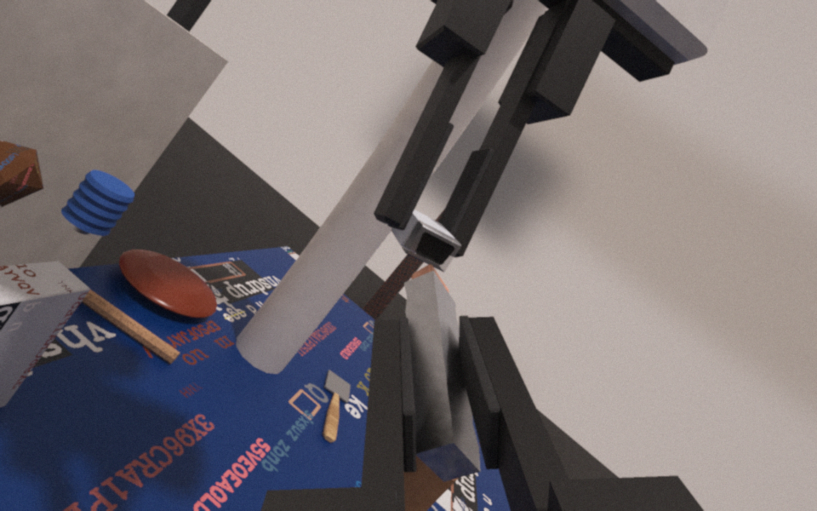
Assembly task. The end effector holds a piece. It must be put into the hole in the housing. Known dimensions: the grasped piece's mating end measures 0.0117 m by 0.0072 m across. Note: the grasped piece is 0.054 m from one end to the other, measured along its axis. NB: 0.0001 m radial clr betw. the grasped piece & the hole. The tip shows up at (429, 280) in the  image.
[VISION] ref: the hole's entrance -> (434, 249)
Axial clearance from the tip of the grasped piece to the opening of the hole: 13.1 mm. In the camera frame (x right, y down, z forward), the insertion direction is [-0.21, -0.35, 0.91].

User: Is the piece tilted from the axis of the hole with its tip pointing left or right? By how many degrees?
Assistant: Right, 10°
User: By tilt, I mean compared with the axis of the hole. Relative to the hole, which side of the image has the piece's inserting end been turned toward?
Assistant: Right
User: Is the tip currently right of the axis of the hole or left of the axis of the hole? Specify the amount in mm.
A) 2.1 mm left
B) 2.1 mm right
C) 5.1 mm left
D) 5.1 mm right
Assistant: C
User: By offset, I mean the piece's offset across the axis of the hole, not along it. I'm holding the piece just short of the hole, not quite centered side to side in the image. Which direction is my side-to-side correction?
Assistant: Rightward.
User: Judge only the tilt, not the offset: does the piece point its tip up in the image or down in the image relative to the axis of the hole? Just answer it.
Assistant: Up
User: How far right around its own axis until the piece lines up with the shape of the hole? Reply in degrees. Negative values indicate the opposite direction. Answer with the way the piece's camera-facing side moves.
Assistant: -29
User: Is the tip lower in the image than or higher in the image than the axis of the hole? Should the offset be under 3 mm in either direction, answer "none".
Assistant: Lower
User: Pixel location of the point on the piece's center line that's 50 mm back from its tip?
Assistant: (446, 445)
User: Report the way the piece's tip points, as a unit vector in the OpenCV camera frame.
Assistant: [-0.03, -0.63, 0.78]
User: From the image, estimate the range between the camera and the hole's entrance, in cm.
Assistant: 15.0 cm
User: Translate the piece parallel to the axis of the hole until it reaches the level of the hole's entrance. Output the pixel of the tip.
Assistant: (417, 263)
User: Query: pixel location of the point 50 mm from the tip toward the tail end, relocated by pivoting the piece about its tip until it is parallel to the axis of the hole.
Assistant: (498, 385)
